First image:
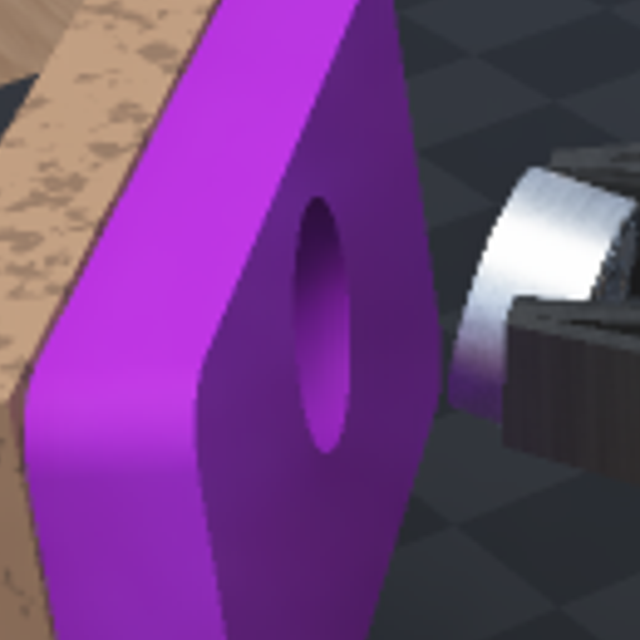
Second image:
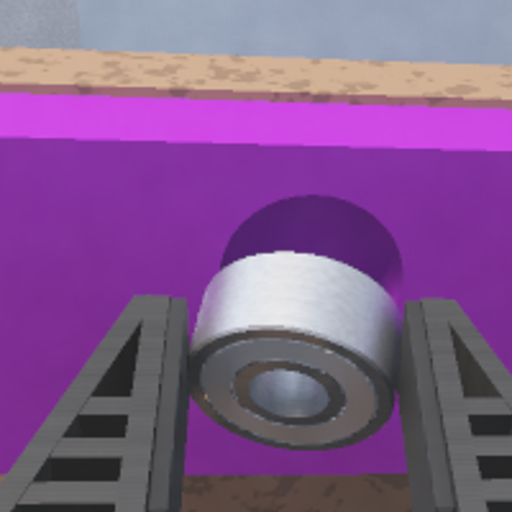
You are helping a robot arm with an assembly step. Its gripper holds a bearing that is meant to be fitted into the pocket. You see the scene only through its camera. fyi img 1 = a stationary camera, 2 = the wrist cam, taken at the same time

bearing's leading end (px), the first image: [494, 286]
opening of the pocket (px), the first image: [322, 323]
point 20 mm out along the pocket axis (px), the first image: [548, 313]
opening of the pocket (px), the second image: [312, 278]
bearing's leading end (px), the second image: [302, 321]
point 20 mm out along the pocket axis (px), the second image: [318, 371]
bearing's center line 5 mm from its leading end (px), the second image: [295, 358]
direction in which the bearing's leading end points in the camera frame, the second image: [0.11, -0.79, 0.60]
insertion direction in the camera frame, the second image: [-0.09, -0.55, 0.83]
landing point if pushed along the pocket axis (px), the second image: [299, 251]
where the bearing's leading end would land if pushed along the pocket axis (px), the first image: [313, 295]
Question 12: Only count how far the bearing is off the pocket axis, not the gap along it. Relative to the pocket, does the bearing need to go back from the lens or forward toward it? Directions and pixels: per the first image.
Back from the lens, 3 mm.
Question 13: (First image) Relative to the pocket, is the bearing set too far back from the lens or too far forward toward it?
Too far forward toward the lens, 3 mm.
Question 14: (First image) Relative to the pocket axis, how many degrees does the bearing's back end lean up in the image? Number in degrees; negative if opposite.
-22
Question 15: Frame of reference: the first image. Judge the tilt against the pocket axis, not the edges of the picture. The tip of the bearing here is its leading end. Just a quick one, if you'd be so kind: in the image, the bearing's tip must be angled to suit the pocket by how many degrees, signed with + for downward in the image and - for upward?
+22°
